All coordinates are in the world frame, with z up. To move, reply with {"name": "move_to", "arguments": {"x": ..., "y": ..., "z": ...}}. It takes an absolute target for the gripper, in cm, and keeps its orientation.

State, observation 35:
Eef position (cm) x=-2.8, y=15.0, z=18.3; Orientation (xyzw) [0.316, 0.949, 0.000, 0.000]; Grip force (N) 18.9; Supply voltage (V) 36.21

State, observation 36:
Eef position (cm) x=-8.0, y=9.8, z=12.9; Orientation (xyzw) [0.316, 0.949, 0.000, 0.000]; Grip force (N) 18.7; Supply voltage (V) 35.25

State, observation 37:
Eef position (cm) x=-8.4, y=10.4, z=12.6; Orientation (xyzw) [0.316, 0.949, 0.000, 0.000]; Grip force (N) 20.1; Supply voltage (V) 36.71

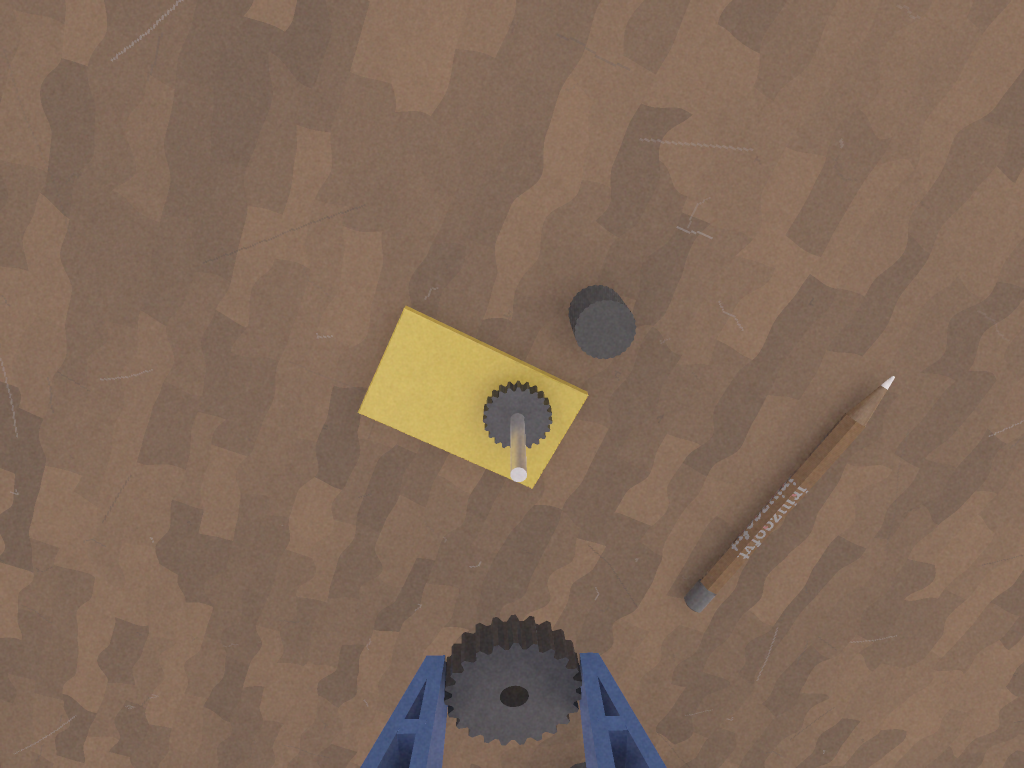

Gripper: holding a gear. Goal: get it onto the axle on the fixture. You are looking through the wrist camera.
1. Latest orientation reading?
[0.316, 0.949, 0.000, 0.000]
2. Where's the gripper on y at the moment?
10.4
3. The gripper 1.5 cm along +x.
{"name": "move_to", "arguments": {"x": -6.9, "y": 10.4, "z": 12.6}}
